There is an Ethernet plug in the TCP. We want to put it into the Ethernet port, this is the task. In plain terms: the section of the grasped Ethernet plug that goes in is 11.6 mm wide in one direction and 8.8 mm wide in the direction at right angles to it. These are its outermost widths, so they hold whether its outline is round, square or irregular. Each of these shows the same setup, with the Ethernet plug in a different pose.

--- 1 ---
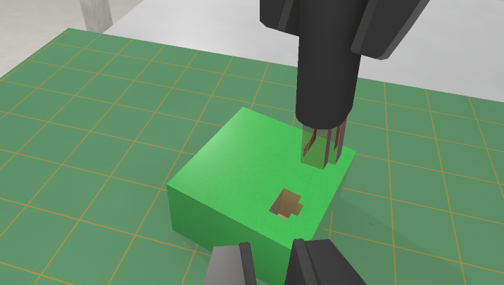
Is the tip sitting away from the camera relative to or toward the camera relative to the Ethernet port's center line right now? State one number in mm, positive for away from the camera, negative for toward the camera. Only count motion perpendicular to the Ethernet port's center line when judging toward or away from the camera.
-1
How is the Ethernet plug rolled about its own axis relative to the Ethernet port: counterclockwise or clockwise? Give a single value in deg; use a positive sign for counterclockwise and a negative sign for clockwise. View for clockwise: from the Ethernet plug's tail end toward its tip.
0
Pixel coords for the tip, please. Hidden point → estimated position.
(319, 154)

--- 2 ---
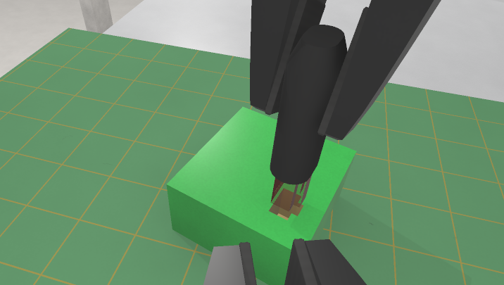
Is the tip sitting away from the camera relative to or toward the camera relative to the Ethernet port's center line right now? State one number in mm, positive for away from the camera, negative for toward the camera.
0
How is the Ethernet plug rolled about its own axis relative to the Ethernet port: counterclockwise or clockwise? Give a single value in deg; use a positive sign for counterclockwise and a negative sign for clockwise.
0
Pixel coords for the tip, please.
(287, 195)
